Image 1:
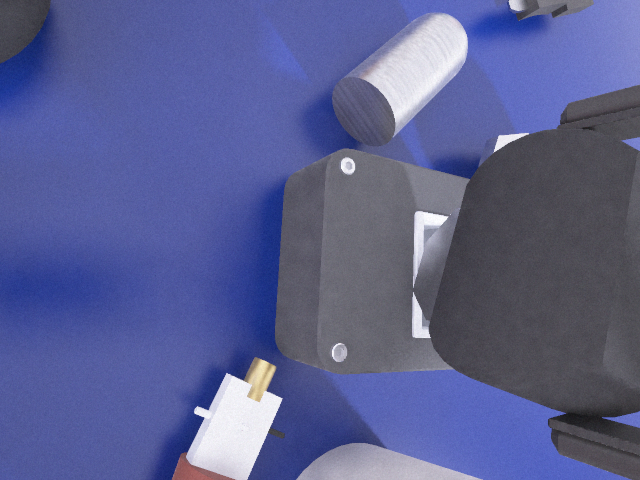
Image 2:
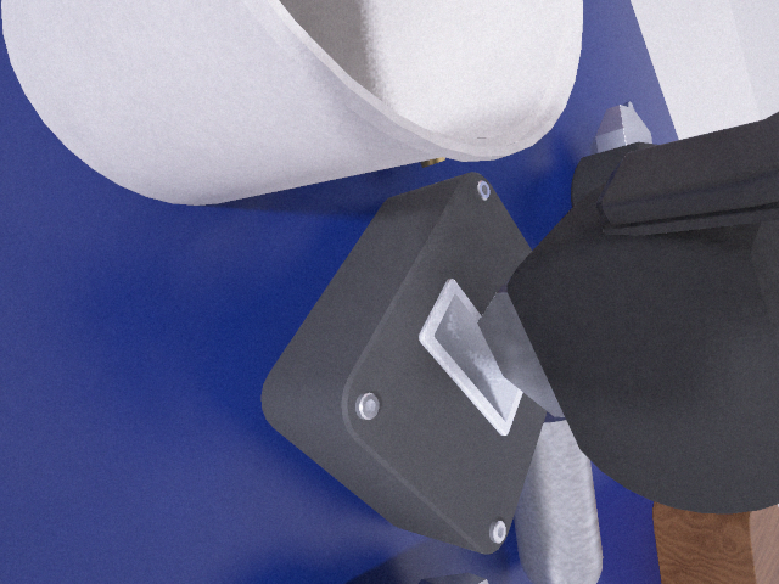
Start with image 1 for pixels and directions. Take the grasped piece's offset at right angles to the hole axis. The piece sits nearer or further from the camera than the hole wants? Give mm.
Nearer, 5.3 mm.
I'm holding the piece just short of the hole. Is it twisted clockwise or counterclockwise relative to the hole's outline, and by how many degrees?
Clockwise, 16 degrees.
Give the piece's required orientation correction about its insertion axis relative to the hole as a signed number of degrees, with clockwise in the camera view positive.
-16°
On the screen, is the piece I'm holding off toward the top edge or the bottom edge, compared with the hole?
top
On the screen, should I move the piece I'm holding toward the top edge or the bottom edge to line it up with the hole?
bottom
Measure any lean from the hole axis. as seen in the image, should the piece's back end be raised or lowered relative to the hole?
it should be raised.
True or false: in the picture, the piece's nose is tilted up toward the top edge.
True
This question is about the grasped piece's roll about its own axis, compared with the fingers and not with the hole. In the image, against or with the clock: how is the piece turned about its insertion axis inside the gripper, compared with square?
with the clock
